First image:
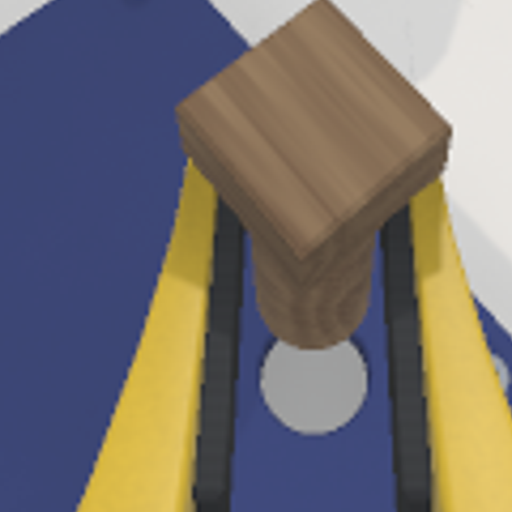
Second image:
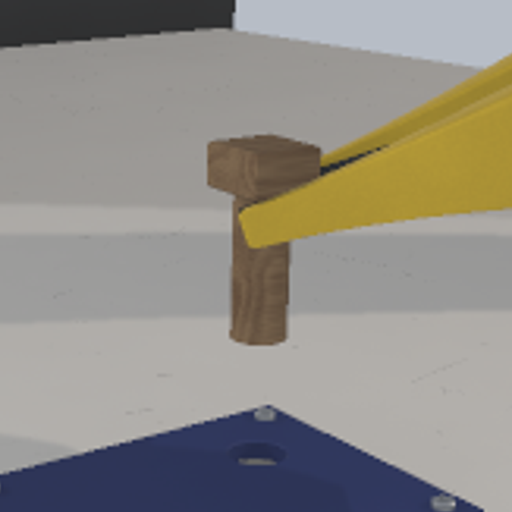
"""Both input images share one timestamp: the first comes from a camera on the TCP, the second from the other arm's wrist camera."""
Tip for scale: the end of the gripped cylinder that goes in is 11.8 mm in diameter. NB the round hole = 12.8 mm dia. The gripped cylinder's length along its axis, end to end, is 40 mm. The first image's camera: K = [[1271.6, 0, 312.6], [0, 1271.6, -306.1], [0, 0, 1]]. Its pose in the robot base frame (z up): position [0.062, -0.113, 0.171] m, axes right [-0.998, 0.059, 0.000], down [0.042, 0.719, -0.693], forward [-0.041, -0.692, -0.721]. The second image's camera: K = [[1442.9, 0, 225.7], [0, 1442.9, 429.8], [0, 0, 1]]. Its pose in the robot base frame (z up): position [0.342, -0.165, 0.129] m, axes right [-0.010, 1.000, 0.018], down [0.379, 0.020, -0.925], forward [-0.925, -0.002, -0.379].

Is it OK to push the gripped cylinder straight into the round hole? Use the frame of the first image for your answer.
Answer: Yes. It's lined up and straight, so slide it straight in.
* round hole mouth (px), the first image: (314, 371)
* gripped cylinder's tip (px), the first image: (312, 288)
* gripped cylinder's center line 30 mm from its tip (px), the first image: (313, 165)
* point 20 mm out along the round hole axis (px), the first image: (314, 313)
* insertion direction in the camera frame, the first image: [0.00, 0.69, 0.72]
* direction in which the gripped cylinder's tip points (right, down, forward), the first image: [0.00, 0.69, 0.72]
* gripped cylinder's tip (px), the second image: (258, 336)
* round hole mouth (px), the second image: (257, 452)
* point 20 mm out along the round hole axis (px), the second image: (259, 363)
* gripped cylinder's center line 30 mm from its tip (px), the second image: (263, 193)
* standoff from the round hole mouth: 26.0 mm
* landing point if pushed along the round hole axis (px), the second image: (255, 452)
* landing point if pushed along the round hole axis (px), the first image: (312, 367)
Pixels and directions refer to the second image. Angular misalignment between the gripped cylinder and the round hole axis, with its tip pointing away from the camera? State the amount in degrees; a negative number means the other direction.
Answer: 0
